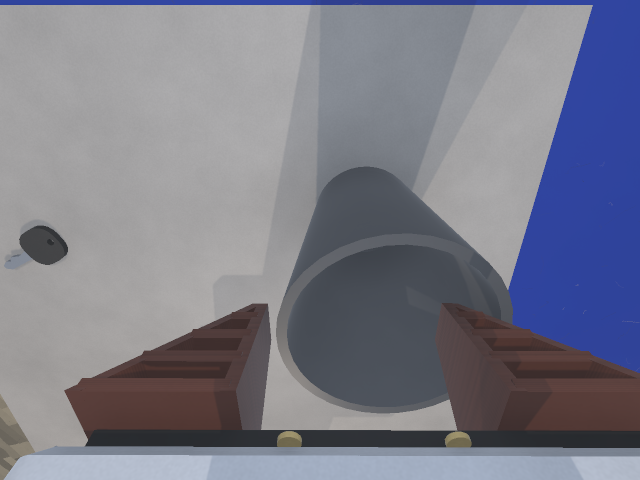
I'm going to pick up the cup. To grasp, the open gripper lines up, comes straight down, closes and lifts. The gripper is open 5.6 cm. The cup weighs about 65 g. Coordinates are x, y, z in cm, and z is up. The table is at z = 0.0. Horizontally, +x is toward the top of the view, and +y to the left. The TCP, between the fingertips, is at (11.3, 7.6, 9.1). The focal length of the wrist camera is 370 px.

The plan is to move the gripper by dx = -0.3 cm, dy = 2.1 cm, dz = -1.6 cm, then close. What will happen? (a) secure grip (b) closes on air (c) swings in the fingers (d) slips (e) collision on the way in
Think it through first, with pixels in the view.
Open fingertips: (218, 299) and (367, 298)
Their height above the table: 7.5 cm
Way in: clear.
The fingers overlap it by 2.2 cm from their tips.
Width at the pads: 0.7 cm
Once gripped, the pads press on it about 10° from head-on.
Weight: about 65 g
Center of mass: (373, 256), 3.4 cm horizontally from the middle of where it's gripped
The pads can hold that.
Answer: a
